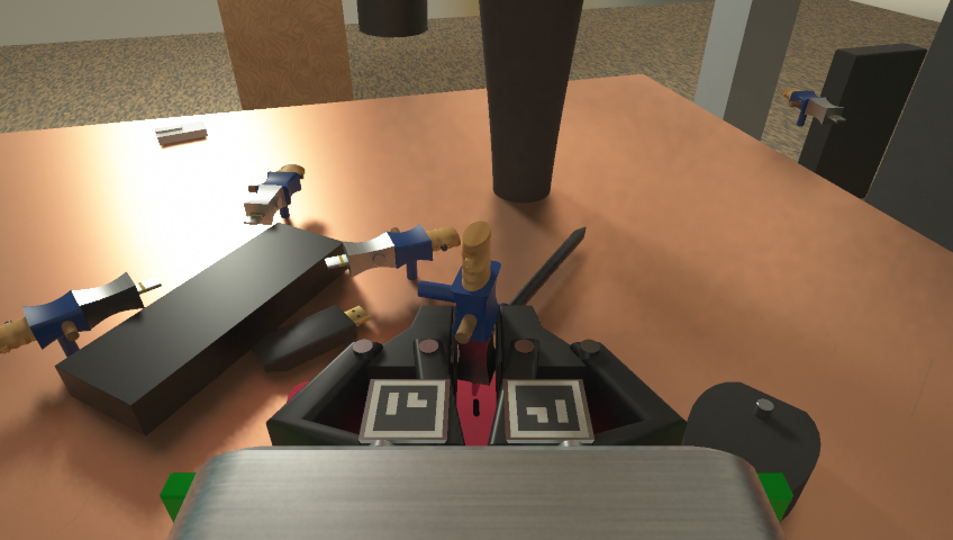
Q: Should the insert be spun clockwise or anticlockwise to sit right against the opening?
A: anticlockwise
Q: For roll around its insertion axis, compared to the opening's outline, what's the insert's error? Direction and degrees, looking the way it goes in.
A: Clockwise 17°
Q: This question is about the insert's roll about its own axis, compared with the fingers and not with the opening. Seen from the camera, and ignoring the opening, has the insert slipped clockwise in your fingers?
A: Yes
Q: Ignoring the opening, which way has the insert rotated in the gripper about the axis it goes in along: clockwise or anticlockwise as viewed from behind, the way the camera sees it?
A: clockwise
